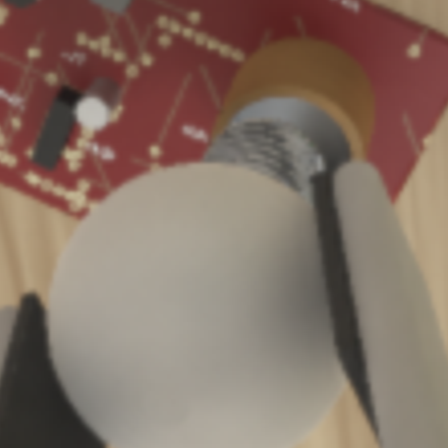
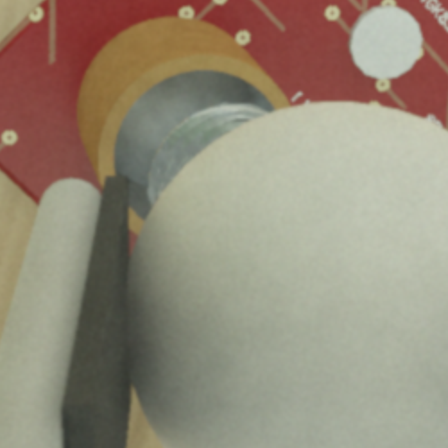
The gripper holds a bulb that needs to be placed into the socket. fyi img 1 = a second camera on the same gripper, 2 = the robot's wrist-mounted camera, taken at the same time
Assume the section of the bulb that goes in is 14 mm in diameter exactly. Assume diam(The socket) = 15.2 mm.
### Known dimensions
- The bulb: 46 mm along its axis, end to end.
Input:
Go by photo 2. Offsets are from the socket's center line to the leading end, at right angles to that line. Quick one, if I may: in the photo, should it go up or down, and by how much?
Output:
Up, 1.0 mm

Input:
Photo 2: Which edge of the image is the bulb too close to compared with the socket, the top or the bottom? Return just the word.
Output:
bottom

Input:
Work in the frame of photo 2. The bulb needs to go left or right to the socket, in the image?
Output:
Left
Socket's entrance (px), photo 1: (285,159)
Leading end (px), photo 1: (265,171)
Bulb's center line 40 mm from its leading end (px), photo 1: (182,369)
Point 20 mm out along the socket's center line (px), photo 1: (259,241)
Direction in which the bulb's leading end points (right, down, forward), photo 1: [0.23, -0.48, 0.85]
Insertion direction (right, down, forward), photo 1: [0.19, -0.47, 0.86]
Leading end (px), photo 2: (225,180)
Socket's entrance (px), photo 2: (200,155)
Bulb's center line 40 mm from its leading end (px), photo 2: (379,369)
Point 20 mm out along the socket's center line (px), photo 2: (249,231)
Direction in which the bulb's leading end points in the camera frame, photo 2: [-0.24, -0.31, 0.92]
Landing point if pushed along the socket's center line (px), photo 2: (215,165)
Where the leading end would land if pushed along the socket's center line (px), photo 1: (271,155)
